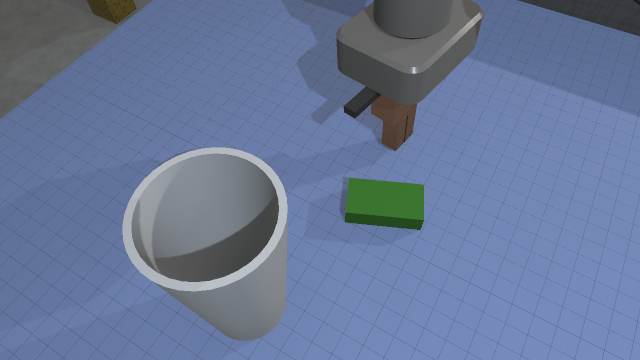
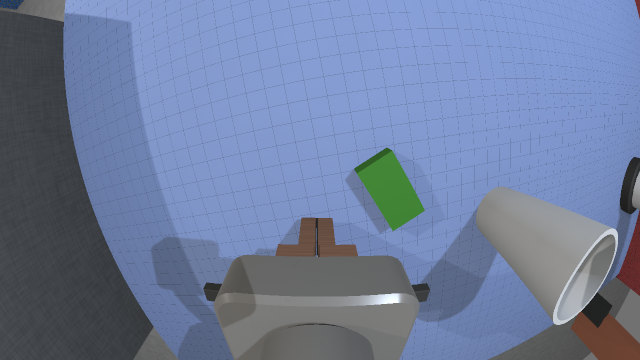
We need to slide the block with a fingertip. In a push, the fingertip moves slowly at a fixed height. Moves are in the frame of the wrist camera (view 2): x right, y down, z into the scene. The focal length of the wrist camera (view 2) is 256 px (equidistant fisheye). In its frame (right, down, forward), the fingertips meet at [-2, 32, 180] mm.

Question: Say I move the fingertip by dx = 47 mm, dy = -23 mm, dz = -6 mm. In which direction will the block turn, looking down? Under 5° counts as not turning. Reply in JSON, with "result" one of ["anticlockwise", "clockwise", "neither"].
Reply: {"result": "neither"}

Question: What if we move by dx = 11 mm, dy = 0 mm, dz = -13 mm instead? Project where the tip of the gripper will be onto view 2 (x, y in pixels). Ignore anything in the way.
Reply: [333, 228]

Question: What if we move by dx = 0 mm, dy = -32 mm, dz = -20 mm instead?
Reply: [316, 181]
